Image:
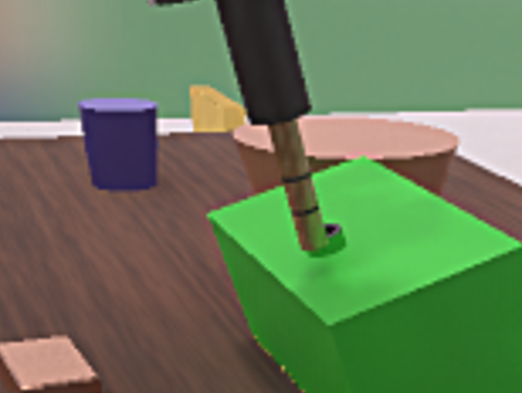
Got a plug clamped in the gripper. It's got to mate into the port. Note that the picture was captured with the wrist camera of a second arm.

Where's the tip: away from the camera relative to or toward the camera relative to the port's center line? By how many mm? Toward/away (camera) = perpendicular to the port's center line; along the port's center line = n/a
Unclear from this view: somewhere between 17.0 mm toward and 7.0 mm toward. A closer look or another angle would help.
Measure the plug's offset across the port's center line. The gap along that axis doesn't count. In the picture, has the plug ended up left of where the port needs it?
Yes
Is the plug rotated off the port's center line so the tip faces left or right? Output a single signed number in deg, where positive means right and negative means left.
-3
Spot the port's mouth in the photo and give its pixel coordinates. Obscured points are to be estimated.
(322, 232)
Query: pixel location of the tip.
(315, 248)
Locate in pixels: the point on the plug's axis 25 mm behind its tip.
(286, 138)
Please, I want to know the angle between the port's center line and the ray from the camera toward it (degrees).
71
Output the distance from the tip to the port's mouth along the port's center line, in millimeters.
0.3
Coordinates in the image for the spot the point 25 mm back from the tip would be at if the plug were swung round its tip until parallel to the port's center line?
(279, 139)
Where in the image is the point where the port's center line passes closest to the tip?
(321, 231)
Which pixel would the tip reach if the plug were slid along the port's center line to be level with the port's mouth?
(315, 249)
